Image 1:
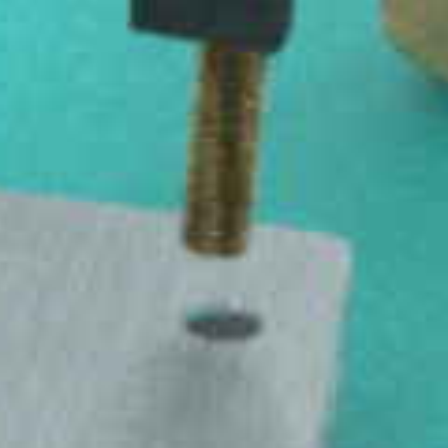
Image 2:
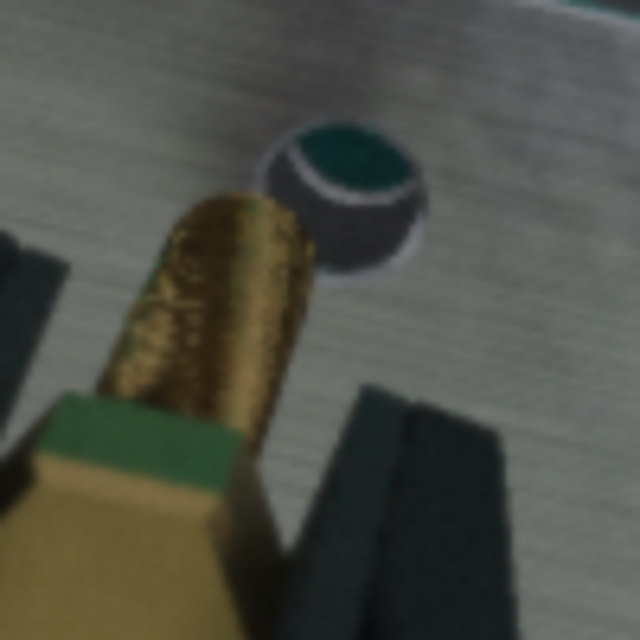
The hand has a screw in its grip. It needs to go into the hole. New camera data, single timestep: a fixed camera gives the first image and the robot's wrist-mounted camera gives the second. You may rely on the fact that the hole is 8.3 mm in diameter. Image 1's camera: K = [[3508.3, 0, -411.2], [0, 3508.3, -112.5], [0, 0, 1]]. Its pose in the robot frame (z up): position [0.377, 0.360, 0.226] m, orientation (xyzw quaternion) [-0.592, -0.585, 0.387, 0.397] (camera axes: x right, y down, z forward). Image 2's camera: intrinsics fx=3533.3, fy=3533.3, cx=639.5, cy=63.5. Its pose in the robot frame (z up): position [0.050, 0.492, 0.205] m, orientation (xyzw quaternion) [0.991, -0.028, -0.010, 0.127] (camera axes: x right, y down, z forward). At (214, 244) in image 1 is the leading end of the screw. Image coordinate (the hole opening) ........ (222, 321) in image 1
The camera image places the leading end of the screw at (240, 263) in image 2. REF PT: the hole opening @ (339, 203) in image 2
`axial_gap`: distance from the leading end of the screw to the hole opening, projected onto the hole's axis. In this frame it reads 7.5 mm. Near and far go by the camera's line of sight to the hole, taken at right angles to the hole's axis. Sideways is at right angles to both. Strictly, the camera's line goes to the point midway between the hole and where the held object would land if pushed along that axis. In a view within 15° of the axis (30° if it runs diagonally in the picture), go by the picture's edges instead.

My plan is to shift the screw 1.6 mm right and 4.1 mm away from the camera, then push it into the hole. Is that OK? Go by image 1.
No. That move goes the wrong way. Move the screw 1.6 mm right and 4.1 mm towards the camera. Then guide it straight in.
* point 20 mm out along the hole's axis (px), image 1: (235, 164)
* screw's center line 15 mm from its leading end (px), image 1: (225, 127)
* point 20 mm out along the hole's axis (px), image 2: (298, 326)
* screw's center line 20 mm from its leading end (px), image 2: (187, 395)
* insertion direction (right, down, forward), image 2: [0.01, -0.25, 0.97]
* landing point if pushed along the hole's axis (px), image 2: (258, 219)
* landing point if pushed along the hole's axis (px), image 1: (209, 302)
